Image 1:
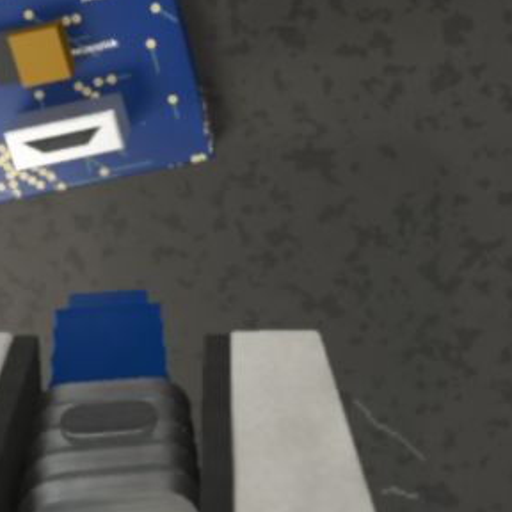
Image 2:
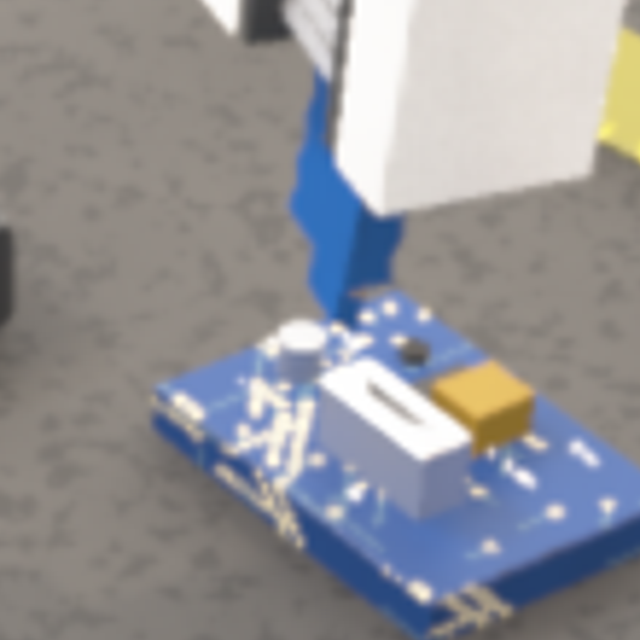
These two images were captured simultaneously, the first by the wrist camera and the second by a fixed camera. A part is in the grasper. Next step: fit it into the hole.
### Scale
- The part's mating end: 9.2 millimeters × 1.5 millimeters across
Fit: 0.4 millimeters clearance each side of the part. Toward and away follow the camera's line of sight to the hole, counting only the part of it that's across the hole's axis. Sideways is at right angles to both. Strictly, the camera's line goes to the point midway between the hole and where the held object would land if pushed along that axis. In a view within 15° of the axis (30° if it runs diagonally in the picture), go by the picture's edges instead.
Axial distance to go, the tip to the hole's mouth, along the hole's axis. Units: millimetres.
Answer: 18.6 mm
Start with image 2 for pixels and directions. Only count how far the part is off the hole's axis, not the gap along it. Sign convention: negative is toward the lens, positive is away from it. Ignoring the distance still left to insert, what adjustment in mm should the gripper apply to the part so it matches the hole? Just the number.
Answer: 12.8
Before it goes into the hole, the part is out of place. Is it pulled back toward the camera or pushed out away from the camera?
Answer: Pulled back
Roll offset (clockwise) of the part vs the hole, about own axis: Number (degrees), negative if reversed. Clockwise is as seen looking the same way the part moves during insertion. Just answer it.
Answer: 13
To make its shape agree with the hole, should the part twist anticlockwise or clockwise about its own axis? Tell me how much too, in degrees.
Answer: anticlockwise, 13°
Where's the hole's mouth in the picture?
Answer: (396, 404)
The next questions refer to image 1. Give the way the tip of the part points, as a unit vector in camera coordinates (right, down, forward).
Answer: [-0.14, -0.27, 0.95]
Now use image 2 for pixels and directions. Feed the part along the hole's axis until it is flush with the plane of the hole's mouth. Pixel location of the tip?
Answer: (313, 479)
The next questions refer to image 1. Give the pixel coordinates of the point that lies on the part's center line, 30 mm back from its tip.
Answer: (111, 460)
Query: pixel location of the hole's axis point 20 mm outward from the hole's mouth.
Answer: (31, 209)
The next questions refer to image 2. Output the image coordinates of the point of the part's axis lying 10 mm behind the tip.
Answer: (346, 212)
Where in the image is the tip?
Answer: (326, 303)
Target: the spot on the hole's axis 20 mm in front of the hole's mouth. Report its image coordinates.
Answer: (413, 215)
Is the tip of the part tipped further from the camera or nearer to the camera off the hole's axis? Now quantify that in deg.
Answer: further, 6°
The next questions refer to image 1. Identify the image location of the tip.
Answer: (108, 296)
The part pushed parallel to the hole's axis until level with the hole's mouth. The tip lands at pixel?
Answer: (126, 224)
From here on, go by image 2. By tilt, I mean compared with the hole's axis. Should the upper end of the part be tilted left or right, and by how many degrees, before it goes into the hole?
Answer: Left, 6 degrees
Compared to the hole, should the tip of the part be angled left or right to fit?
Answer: Right.
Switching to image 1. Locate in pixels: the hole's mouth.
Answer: (63, 142)
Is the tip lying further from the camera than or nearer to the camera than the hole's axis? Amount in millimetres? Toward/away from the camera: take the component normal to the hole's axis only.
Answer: further, 8.6 mm
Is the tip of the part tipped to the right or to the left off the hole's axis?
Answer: left
